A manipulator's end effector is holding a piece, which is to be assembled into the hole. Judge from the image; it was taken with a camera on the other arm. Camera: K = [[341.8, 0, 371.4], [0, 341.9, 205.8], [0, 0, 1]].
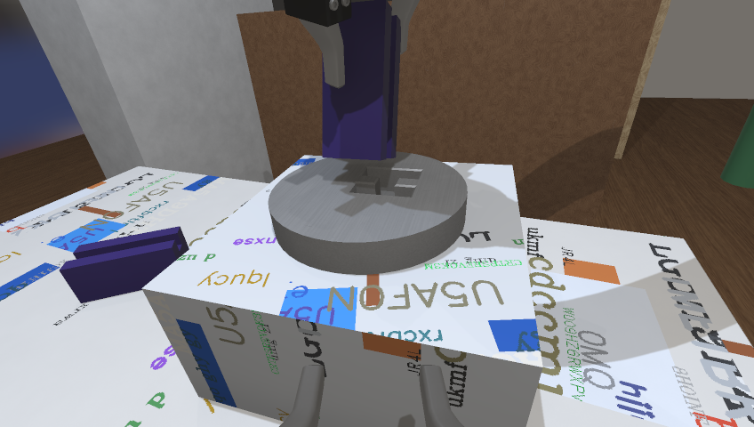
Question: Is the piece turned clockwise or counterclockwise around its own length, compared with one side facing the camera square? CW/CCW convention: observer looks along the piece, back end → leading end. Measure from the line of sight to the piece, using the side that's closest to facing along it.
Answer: clockwise

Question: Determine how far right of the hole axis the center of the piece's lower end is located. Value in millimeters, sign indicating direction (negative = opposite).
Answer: -15.5

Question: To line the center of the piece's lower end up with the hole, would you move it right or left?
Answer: right
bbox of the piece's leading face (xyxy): [325, 155, 394, 160]
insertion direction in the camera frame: [0.06, 0.87, 0.49]
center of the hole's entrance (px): (386, 180)
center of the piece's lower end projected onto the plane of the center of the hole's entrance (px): (362, 174)

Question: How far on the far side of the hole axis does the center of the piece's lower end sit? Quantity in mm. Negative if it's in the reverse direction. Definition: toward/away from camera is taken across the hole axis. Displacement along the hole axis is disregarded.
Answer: 10.9
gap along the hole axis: 12.2 mm
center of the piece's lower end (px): (360, 157)

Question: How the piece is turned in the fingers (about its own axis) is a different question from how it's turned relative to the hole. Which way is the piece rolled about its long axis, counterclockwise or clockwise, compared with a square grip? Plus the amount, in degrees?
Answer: 25° counterclockwise
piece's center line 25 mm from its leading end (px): (361, 117)

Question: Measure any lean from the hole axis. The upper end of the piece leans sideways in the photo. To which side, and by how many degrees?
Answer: Right, 6°

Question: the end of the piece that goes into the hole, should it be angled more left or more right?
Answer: right

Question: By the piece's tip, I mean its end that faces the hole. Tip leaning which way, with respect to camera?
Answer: Toward the camera.

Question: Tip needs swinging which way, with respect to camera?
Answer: Away from the camera.
